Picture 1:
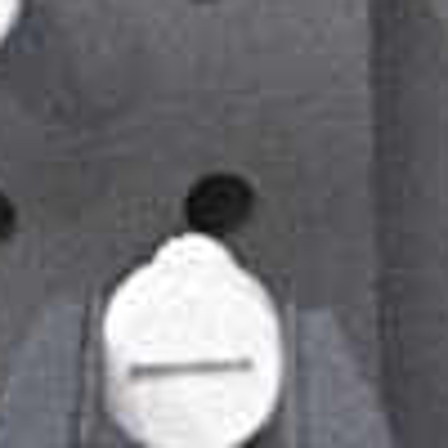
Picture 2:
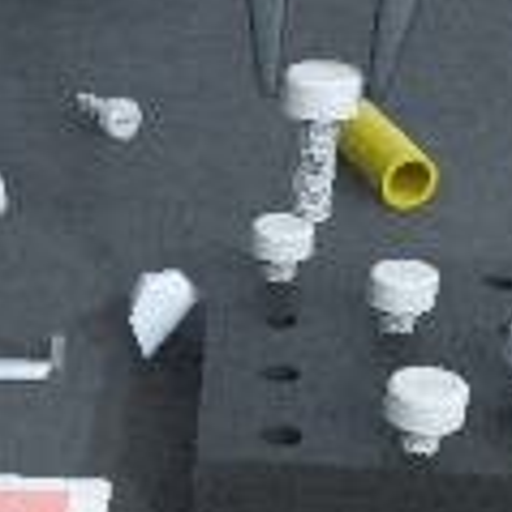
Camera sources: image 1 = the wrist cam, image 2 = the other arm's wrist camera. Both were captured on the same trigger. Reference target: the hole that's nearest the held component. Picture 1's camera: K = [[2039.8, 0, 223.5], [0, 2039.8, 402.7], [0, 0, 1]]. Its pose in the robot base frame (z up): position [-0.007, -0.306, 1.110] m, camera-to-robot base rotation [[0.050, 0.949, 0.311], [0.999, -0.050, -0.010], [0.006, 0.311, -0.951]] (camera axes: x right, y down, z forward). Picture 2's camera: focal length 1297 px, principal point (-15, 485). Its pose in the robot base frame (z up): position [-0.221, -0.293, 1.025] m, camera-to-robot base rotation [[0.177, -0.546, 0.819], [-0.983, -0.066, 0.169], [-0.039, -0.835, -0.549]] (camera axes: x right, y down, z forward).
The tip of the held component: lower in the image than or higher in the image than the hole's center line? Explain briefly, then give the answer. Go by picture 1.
Tip at (194, 278), hole at (220, 208)
Gap along the axis ≈ 38.6 mm
Pushed straight in, it lands at (197, 192)
Its miss has a component of 16.5 px toward the top of the picture
Scale that way ≈ 8.68 px/mm
Offset = 16.5 / 8.68 = 1.9 mm
=> higher
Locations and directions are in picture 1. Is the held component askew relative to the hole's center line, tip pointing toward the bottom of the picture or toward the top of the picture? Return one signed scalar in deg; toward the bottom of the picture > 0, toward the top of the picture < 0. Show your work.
Tip at (194, 278)
20 mm back along its center line: (192, 337)
If it were straight, that would be at (192, 337)
The difference has a component of 0.0 px toward the top of the picture
At about 11.23 px/mm, that's 0.0 / 11.23 = 0.0 mm
Its back end leans asin(0.0 / 20) = 0° that way
=> 0
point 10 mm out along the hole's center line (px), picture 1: (221, 228)
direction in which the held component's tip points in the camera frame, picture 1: [-0.01, -0.31, 0.95]
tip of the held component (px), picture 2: (309, 215)
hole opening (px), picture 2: (280, 373)
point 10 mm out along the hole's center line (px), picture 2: (284, 334)
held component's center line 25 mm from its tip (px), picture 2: (321, 95)
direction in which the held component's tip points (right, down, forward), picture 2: [0.04, 0.84, 0.55]
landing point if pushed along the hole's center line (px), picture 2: (292, 378)
